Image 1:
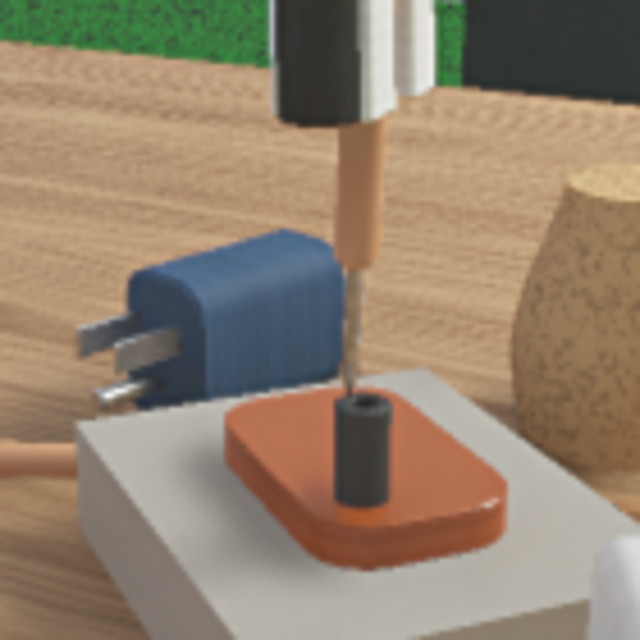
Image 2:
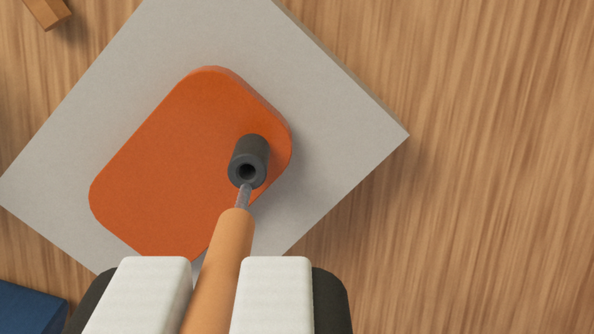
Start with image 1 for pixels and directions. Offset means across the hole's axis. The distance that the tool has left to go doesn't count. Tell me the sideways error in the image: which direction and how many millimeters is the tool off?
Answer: Left, 2.3 mm
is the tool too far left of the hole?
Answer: yes
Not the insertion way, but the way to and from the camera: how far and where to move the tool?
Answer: 0.8 mm closer to the camera
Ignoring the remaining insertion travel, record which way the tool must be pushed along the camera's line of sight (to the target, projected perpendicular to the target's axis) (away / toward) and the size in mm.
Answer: Toward, 0.8 mm
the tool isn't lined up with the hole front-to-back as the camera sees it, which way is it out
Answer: back, away from the camera
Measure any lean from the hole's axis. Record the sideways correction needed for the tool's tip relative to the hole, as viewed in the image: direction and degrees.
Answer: Right, 2°
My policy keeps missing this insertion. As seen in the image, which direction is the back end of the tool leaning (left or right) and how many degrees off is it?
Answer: Right, 2 degrees
